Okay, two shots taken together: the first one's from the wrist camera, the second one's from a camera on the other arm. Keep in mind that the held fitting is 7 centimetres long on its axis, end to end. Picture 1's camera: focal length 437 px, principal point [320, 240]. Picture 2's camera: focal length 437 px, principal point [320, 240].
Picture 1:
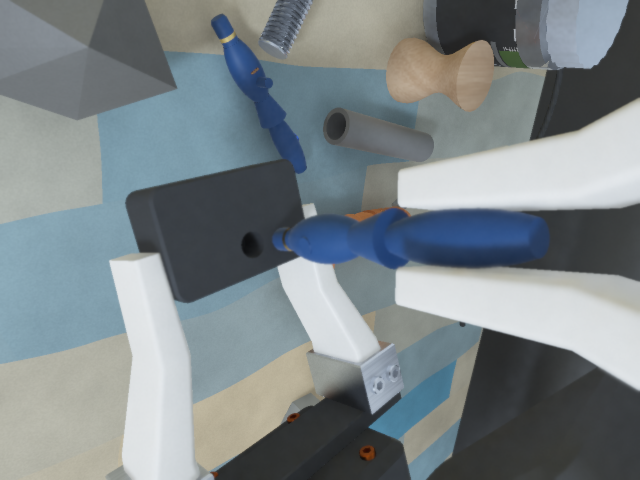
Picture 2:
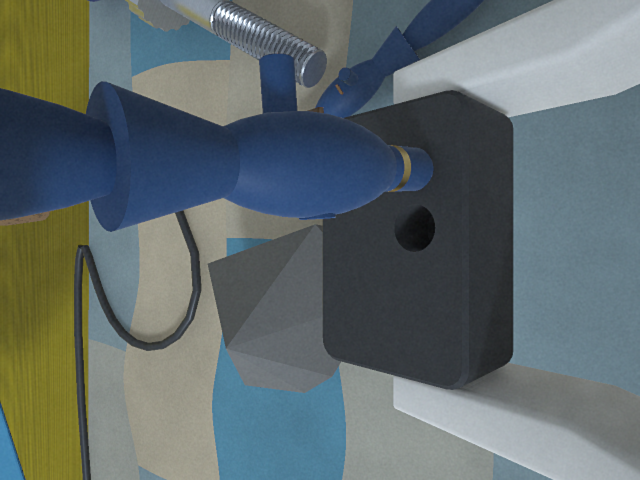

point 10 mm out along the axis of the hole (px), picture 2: [371, 226]
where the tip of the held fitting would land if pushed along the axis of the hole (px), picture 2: [420, 169]
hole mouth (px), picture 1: [252, 244]

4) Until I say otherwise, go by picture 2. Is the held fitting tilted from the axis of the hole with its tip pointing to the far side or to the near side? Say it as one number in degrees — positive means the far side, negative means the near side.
-2.0

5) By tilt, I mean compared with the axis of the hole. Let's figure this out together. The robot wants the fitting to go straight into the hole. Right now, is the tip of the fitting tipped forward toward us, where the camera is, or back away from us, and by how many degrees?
Forward toward us, 2.0 degrees.
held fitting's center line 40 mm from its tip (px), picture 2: [138, 159]
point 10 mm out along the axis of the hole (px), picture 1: [275, 245]
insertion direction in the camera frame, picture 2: [0.71, 0.00, 0.71]
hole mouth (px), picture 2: [414, 228]
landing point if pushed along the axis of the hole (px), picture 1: [279, 239]
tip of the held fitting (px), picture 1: [280, 239]
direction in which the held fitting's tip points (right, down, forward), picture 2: [0.74, -0.09, 0.67]
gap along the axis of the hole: 0 mm
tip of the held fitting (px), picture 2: [418, 169]

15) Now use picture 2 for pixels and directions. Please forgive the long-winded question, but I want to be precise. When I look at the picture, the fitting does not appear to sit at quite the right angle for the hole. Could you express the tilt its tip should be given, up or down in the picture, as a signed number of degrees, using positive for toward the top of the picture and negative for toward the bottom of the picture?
-5.4°

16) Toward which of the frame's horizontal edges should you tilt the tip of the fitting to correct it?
Toward the bottom edge

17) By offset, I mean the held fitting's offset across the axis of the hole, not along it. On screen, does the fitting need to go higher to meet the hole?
No

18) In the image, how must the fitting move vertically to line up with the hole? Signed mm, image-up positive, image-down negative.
-9 mm
